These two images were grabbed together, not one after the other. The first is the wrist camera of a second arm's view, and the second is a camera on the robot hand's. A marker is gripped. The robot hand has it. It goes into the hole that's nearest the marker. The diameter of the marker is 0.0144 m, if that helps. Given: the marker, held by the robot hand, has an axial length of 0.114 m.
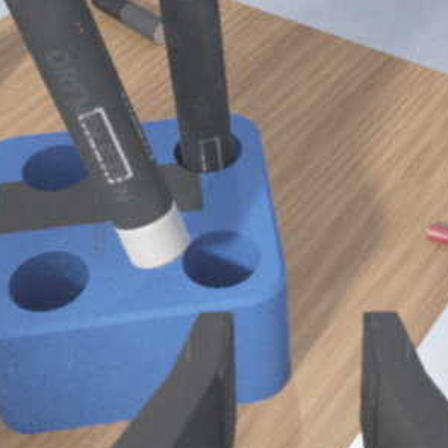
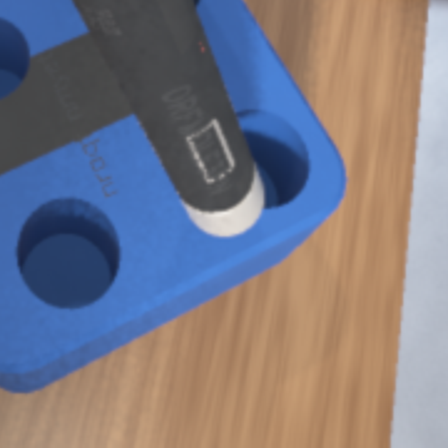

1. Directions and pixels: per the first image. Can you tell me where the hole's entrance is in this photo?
(221, 258)

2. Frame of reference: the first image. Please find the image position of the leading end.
(162, 251)

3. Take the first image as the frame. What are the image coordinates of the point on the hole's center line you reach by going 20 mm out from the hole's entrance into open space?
(213, 200)

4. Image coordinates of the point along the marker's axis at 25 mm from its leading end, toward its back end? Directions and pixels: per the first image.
(119, 160)

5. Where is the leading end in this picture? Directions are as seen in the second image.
(224, 197)

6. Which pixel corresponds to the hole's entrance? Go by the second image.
(260, 157)

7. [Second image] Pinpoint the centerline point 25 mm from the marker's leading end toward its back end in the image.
(196, 136)

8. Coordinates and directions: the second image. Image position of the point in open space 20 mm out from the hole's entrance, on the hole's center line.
(281, 123)

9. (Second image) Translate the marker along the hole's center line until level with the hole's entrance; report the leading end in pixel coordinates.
(215, 212)

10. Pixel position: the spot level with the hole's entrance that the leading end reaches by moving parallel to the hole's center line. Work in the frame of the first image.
(168, 281)

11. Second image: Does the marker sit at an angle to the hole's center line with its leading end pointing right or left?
right

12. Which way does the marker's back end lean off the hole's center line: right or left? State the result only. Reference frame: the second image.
left

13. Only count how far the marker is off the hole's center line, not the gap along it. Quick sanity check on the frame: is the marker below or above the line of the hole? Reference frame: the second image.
Below

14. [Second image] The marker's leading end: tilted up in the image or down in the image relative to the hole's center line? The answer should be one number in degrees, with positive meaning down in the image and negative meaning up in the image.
8

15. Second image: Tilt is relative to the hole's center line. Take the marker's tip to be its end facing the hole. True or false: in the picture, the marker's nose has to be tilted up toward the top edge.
True

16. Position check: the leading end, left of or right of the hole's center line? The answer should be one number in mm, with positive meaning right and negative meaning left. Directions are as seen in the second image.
-9.9

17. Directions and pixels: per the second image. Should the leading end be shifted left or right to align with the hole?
right

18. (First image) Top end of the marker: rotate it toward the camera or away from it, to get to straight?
Toward

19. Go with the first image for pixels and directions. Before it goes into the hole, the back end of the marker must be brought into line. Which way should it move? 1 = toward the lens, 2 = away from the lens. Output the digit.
1
